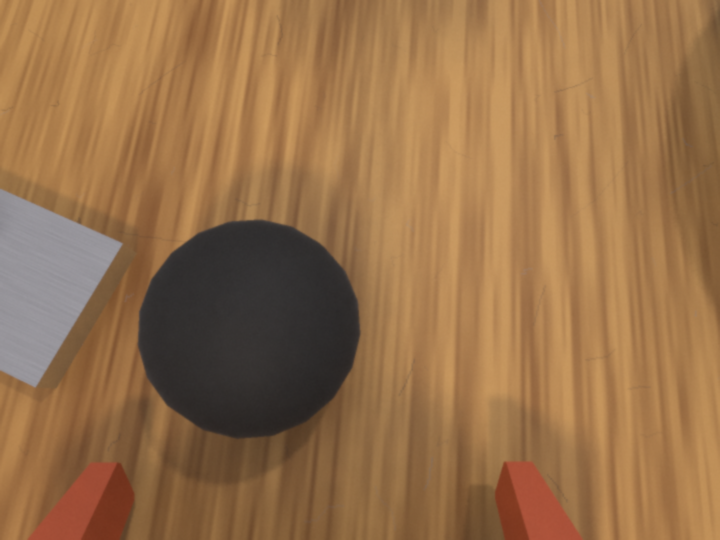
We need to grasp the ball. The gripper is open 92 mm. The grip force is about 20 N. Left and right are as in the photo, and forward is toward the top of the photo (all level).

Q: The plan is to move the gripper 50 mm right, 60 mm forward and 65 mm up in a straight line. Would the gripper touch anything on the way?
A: Yes.
